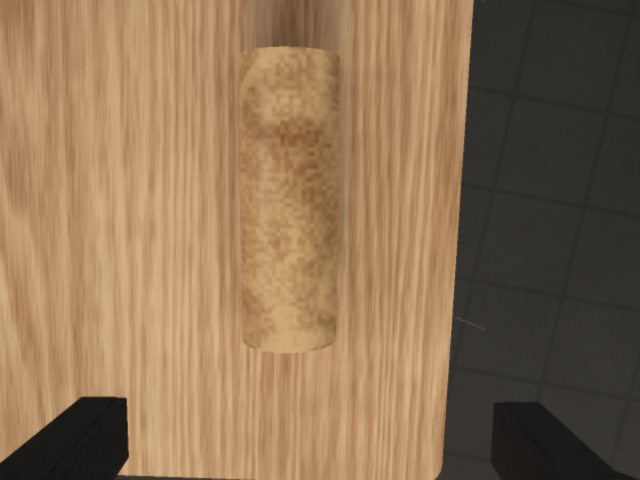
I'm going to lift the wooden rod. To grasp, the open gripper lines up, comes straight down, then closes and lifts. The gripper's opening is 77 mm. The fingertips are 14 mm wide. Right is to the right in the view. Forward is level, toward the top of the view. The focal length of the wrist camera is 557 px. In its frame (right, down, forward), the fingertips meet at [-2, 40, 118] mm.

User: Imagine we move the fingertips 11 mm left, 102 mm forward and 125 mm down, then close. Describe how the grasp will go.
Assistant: It's held firmly, and lifts cleanly.

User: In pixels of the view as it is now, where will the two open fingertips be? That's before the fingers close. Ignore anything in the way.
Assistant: [196, 53] and [382, 55]
